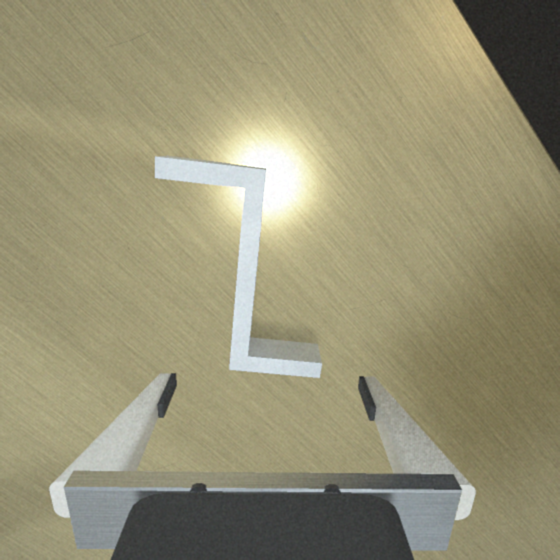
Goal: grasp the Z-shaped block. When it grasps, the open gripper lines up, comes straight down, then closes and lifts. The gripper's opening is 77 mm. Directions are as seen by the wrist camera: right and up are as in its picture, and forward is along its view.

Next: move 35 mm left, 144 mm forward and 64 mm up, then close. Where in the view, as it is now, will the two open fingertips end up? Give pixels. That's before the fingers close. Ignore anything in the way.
(182, 251) and (277, 254)

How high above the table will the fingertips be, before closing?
12 mm

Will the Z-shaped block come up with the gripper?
Yes.

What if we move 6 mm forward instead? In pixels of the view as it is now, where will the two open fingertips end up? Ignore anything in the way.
(180, 375) and (355, 377)

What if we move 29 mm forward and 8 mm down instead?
(192, 378) and (345, 380)

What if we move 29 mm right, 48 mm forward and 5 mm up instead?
(254, 346) and (392, 348)

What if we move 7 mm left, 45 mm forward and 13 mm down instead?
(187, 381) and (328, 383)

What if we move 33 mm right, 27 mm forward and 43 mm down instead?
(259, 451) and (413, 452)

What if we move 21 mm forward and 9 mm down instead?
(189, 386) and (349, 388)

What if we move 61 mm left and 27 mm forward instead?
(68, 364) and (224, 366)

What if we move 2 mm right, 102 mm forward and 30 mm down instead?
(220, 382) and (330, 384)
